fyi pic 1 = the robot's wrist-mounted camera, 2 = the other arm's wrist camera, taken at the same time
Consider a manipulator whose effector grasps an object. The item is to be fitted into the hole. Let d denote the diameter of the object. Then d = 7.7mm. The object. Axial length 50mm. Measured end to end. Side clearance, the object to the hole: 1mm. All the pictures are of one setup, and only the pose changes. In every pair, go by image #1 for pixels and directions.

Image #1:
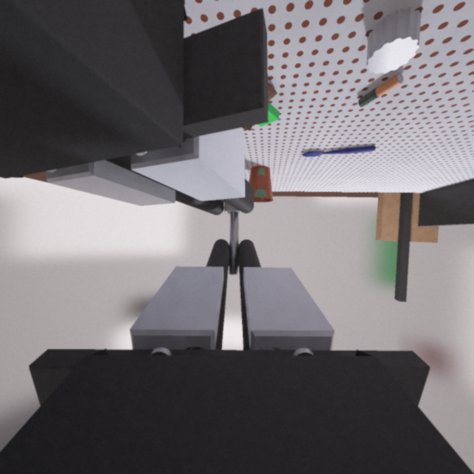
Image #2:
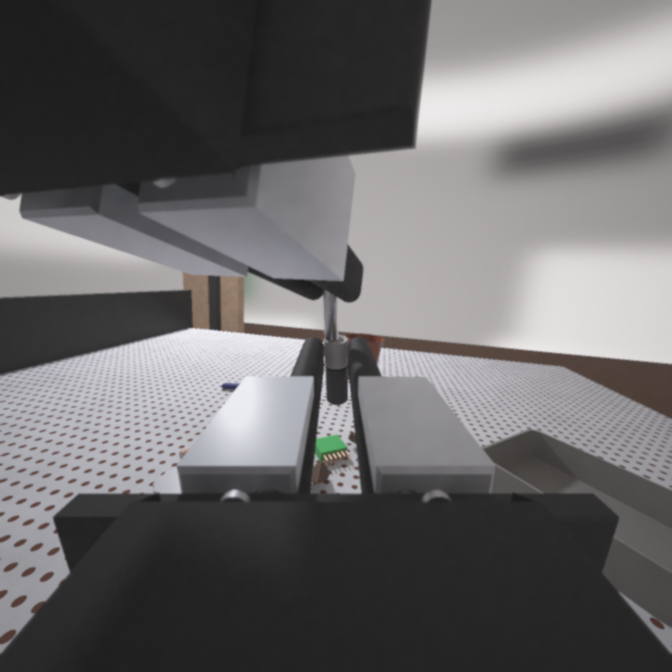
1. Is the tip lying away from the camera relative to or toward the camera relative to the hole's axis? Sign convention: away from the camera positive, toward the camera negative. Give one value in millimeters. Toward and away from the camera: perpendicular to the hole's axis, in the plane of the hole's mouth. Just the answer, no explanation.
-2.3
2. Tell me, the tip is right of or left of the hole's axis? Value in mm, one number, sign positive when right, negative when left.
1.6
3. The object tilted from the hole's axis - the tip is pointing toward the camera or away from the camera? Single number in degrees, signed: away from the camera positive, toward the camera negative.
0
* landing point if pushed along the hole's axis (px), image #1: (234, 211)
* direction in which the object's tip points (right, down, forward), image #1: [0.01, -0.99, 0.17]

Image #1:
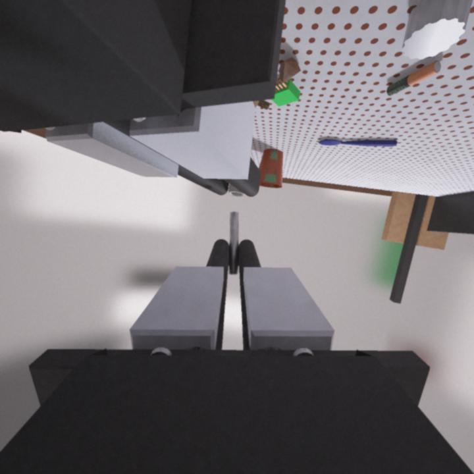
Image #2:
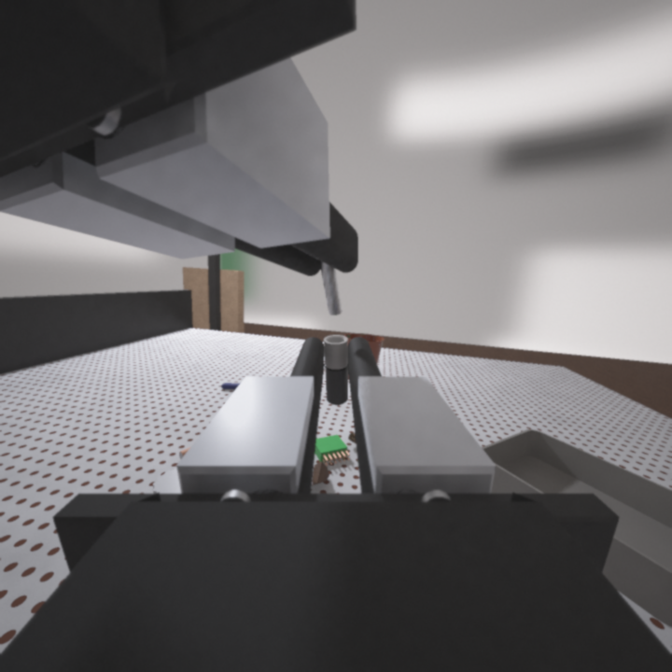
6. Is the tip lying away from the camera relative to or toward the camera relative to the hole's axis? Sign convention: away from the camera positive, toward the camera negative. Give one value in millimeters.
1.8
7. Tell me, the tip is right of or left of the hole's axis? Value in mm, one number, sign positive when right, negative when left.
0.3
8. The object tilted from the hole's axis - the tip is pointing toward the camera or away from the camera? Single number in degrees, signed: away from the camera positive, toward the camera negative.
5
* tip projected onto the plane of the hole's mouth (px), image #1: (236, 195)
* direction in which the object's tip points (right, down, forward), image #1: [0.01, -0.99, 0.17]
